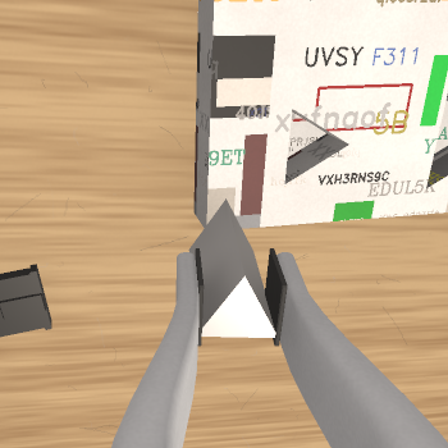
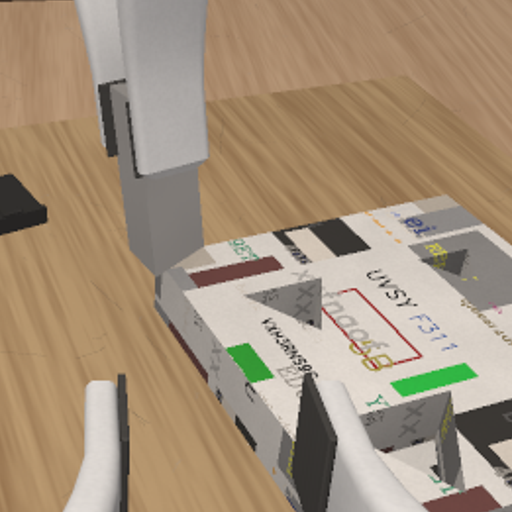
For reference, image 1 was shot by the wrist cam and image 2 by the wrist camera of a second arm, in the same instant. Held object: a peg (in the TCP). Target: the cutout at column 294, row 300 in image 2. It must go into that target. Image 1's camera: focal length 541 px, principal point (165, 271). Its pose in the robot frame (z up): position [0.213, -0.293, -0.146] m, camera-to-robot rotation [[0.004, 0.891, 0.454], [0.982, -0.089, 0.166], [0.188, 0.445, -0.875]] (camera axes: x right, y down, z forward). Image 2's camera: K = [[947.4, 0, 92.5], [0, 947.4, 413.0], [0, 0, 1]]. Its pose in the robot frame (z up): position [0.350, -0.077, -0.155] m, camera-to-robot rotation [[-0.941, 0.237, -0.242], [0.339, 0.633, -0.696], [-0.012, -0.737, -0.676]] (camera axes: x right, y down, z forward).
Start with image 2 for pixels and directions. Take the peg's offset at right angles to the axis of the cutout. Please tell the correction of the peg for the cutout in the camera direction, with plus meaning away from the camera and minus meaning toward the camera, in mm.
-10 mm
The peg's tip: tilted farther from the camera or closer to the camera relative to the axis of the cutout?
closer
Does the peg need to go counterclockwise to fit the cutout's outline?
Yes
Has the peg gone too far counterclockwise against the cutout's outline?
No
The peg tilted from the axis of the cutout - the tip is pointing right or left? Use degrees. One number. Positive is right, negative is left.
8.8
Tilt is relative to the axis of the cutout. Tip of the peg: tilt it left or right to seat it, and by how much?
Left by 8.8°
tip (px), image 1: (222, 233)
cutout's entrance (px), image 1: (309, 146)
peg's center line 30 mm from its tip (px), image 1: (234, 293)
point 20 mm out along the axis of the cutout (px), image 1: (344, 167)
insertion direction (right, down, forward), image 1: [-0.19, -0.45, 0.88]
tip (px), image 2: (163, 257)
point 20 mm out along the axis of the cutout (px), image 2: (307, 223)
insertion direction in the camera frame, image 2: [0.01, 0.74, 0.68]
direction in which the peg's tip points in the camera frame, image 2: [0.14, 0.82, 0.55]
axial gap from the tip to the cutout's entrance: 2 mm
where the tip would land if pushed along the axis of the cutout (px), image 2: (162, 265)
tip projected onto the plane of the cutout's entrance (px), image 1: (220, 230)
